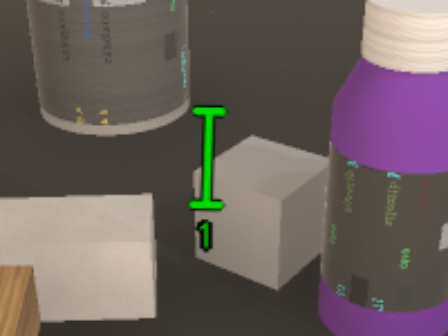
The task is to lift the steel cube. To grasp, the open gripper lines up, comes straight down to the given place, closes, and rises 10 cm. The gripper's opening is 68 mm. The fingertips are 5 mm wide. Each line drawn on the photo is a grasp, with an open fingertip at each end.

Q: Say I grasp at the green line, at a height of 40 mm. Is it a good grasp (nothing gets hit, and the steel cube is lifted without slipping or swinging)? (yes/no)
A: no
